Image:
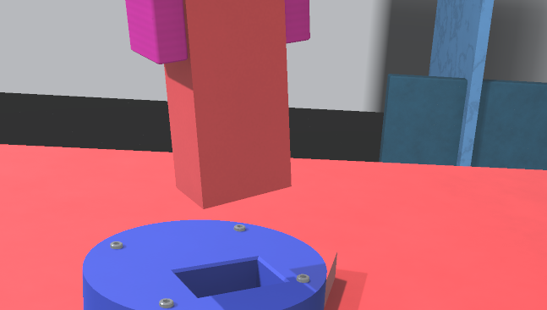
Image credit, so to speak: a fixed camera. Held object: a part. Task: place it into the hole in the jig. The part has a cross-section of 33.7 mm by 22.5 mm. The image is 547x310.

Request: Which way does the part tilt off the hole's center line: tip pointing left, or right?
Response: Right
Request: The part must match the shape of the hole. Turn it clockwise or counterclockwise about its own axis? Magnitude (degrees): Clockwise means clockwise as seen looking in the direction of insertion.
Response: Clockwise, 1.5°
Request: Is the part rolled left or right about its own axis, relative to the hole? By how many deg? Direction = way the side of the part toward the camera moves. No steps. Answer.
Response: Right, 1.5°
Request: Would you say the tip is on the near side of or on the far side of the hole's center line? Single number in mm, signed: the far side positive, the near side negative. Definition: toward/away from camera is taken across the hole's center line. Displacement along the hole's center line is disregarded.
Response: 0
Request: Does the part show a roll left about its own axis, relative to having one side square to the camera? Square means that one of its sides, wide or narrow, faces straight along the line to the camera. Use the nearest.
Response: No
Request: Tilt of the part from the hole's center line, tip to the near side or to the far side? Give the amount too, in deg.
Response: Far side, 4.1°
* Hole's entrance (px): (230, 275)
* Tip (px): (233, 187)
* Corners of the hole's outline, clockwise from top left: (174, 270), (257, 257), (286, 280), (199, 296)
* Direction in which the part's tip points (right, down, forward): [0.03, 0.91, 0.41]
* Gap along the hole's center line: 34 mm
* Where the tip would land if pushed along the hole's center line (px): (230, 275)
